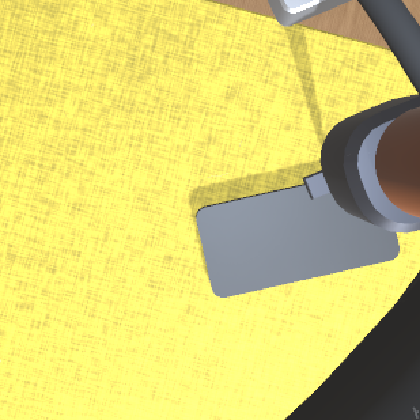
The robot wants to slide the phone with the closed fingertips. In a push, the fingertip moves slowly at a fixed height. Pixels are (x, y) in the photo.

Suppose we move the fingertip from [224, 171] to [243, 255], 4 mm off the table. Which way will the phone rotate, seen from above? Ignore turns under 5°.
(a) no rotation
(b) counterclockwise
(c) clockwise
b
